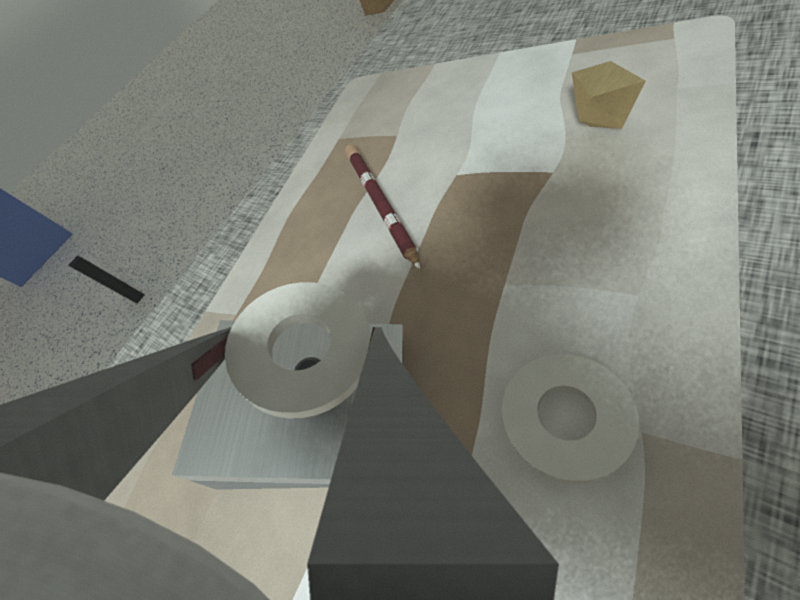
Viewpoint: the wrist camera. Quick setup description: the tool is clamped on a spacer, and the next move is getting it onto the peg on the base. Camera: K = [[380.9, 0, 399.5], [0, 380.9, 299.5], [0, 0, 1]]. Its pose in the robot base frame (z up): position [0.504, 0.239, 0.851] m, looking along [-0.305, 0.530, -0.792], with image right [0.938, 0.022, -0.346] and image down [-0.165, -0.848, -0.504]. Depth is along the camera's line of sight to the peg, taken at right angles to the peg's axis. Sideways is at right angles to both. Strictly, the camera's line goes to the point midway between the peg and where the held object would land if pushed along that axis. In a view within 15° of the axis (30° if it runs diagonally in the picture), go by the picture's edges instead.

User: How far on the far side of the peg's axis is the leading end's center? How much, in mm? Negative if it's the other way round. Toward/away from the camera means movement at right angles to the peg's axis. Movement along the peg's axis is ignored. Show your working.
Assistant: Leading end at (302, 349), peg at (308, 369)
Gap along the axis ≈ 12.3 mm
Pushed straight on, it lands at (309, 363)
Its miss has a component of 5.3 px further from the camera
Scale that way ≈ 2.4 px/mm
Offset = 5.3 / 2.4 = 2.2 mm
Final answer: +2.2
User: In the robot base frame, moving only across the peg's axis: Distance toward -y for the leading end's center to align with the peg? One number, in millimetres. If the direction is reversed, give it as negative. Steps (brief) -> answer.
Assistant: Move to the right ≈ -1.4 mm, along [0.79, 0.54, -0.30]
Move further from the camera ≈ -2.2 mm, along [-0.50, 0.84, 0.19]
y: -1.4 × 0.54 + -2.2 × 0.84 = -2.6 mm
Final answer: +2.6
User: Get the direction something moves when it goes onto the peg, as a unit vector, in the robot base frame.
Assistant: [-0.35, 0.00, -0.94]
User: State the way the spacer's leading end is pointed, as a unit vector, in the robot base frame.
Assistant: [-0.38, 0.00, -0.92]
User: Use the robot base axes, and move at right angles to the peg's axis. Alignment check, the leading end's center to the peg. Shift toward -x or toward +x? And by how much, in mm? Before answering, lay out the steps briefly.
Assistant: Move to the right ≈ -1.4 mm, along [0.79, 0.54, -0.30]
Move further from the camera ≈ -2.2 mm, along [-0.50, 0.84, 0.19]
x: -1.4 × 0.79 + -2.2 × -0.5 = 0.0 mm
Final answer: 0.0 mm
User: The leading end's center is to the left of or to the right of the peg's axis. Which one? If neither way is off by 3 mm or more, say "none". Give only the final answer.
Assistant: none
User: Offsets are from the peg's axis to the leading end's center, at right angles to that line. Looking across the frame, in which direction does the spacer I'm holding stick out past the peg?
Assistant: To the right.
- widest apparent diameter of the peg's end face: 22 px
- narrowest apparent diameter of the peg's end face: 19 px
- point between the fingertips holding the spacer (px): (307, 333)
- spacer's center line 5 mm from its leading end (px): (300, 343)
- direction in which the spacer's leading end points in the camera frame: [-0.04, 0.53, 0.85]
